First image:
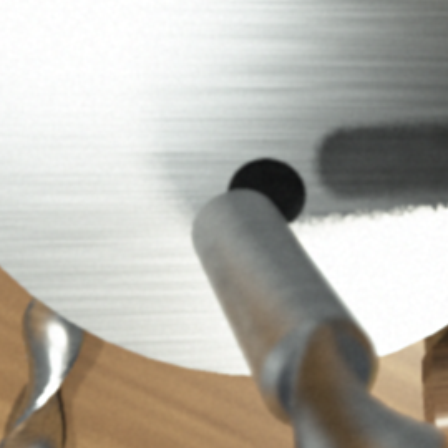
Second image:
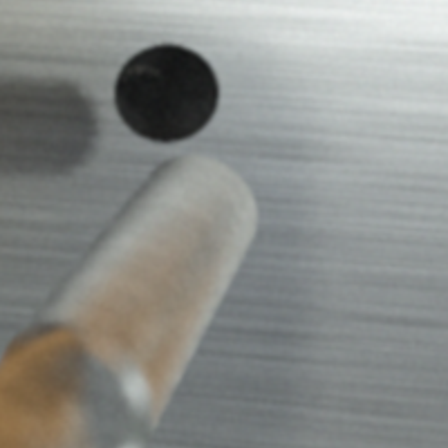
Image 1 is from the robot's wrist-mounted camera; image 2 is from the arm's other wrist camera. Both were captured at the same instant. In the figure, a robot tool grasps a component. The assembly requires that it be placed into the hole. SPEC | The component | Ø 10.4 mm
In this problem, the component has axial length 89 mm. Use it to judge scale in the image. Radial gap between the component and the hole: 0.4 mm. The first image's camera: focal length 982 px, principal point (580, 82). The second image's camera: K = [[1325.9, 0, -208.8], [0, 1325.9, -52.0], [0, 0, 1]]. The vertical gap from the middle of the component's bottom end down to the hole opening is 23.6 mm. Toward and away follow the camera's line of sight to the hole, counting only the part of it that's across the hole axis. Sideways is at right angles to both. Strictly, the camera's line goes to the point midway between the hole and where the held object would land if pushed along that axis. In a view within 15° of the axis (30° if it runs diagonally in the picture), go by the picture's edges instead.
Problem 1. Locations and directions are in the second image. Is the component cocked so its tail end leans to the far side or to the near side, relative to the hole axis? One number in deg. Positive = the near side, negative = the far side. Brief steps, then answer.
Leading end at (199, 207)
30 mm back along its center line: (110, 341)
If it were straight, that would be at (278, 373)
The difference has a component of 77.0 px to the near side
At about 13.48 px/mm, that's 77.0 / 13.48 = 5.7 mm
Its tail end leans asin(5.7 / 30) = 11° that way, so its leading end points to the far side
Answer: 11

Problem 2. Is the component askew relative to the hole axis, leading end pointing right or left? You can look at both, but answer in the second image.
Right

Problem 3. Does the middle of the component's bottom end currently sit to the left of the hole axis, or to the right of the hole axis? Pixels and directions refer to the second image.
Left

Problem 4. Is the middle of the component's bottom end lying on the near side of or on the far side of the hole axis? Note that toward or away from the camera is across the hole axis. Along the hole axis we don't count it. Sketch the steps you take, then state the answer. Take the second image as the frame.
The second image: leading end at (199, 207), hole at (166, 93)
The first image: leading end at (235, 228), hole at (267, 194)
Let g be the gap along the axis, d the offset away from the second image's camera, and s the offset to the right in the second image
s ≈ -2.0 mm
In the second image it looks 10.4 mm out along the axis: 0.33 g + 0.94 d + 0.02 s = 10.4
In the first image it looks 5.2 mm out along the axis: 0.35 g - 0.49 d + 0.8 s = 5.2
Solving: g = 23.5 mm, d = 2.9 mm
Answer: Far side
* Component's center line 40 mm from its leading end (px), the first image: (324, 378)
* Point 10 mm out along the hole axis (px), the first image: (254, 217)
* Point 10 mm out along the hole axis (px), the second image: (182, 123)
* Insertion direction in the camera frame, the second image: [0.12, -0.19, 0.97]
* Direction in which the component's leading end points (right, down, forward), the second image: [0.48, -0.15, 0.86]
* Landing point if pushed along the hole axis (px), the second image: (160, 124)
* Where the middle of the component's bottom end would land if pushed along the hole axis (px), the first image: (269, 171)
